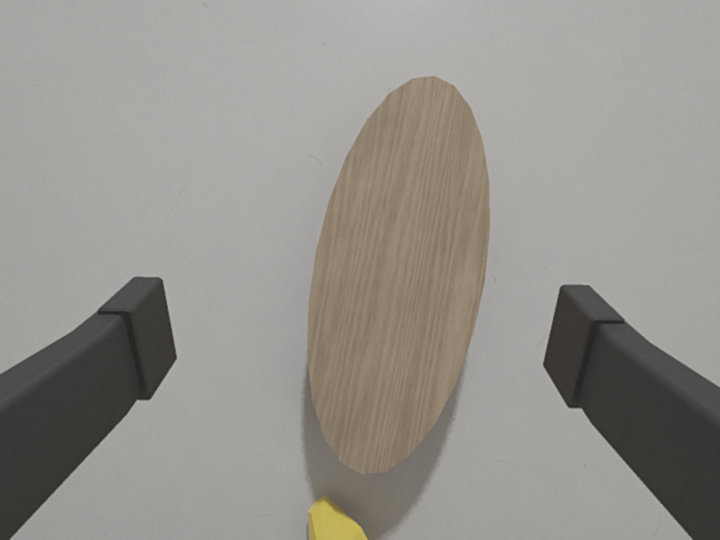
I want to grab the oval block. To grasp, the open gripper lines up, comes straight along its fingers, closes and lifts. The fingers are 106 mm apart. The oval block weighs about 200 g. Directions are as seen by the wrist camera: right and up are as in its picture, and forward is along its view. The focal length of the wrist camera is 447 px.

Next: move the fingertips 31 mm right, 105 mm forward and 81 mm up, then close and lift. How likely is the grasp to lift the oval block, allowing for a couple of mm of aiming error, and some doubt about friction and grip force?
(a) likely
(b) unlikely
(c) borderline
a

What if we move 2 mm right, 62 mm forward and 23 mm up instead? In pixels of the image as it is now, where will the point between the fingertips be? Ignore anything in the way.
(365, 251)

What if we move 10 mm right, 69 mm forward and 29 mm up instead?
(384, 236)

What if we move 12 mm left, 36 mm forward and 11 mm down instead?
(327, 341)

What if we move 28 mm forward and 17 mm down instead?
(360, 364)

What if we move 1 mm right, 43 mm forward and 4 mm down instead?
(363, 320)

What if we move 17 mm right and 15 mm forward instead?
(413, 317)

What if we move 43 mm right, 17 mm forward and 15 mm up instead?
(495, 270)

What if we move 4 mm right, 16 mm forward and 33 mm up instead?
(371, 213)
